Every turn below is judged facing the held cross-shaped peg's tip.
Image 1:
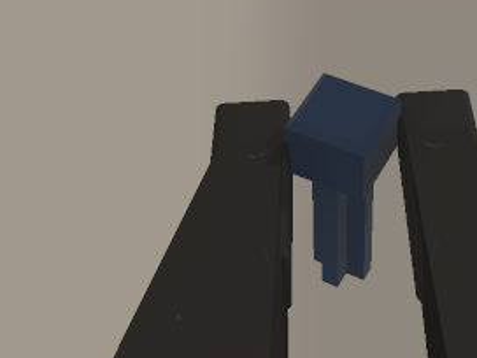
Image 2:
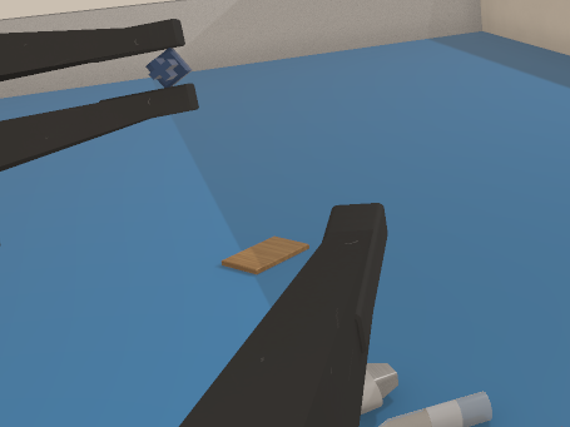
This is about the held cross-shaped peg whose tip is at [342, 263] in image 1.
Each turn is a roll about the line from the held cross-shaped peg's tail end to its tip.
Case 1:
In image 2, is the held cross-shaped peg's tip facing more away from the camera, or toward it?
toward
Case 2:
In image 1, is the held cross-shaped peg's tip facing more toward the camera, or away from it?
away
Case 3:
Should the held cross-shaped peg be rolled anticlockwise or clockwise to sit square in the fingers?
clockwise
